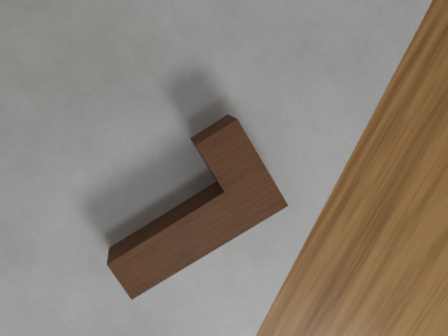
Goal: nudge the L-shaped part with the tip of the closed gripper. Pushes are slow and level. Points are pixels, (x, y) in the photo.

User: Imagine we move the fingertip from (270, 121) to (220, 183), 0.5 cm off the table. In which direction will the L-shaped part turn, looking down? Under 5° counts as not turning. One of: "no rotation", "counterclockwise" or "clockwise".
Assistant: no rotation
